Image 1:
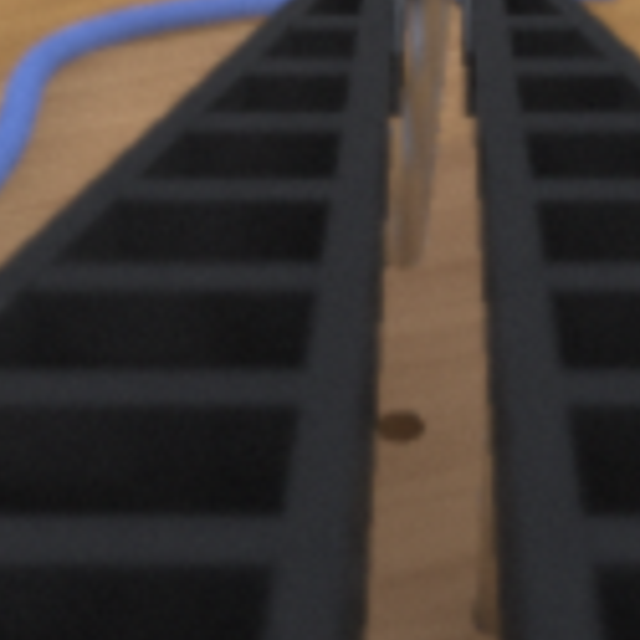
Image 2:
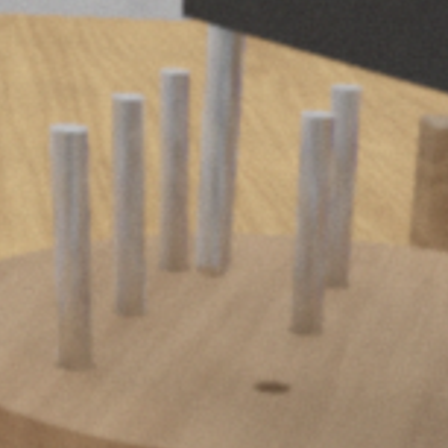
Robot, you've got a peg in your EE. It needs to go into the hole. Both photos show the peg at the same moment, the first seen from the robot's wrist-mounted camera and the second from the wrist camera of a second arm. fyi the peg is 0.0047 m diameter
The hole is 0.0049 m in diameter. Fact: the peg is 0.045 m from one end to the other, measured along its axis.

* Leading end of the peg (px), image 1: (401, 268)
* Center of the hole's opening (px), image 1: (399, 425)
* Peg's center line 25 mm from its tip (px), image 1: (424, 48)
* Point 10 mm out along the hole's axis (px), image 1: (401, 340)
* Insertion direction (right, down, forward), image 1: [-0.03, 0.94, 0.35]
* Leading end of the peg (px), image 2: (211, 277)
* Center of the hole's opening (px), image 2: (272, 386)
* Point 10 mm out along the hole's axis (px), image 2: (275, 309)
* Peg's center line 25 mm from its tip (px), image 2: (224, 64)
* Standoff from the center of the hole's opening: 12.3 mm
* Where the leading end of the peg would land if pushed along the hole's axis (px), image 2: (209, 372)
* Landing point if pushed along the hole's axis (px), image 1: (399, 368)
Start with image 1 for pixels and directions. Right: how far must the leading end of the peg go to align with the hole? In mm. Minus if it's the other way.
0.2
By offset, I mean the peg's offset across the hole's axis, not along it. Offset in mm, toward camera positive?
-9.5 mm
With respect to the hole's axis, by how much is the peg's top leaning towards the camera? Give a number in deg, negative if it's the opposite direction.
0
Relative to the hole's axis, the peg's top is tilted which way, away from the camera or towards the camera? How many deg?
0°
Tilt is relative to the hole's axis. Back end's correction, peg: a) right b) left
b
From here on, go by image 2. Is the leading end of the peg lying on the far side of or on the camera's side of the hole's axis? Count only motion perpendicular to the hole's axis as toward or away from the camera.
Far side
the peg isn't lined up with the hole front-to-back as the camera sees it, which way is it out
back, away from the camera
